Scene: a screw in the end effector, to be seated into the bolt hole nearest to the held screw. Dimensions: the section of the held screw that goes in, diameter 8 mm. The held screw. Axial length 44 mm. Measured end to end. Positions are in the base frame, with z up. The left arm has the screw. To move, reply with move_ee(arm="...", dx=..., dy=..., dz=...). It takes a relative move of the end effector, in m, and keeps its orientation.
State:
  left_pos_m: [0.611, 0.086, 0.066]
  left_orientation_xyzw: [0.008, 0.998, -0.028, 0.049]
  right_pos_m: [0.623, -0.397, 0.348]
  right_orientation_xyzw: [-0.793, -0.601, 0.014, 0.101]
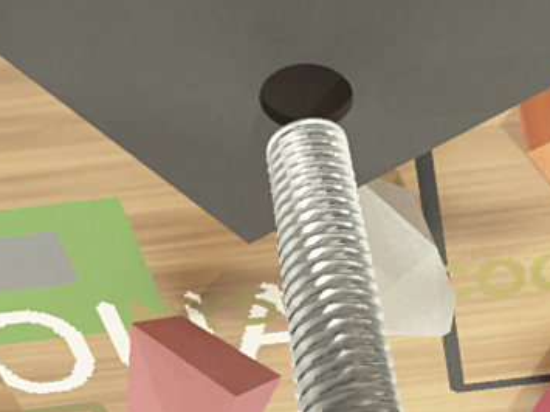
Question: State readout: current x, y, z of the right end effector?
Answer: [0.623, -0.397, 0.348]
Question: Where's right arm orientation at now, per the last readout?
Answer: [-0.793, -0.601, 0.014, 0.101]
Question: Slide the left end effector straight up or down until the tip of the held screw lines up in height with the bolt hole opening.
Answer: move_ee(arm="left", dx=0.000, dy=0.000, dz=-0.005)
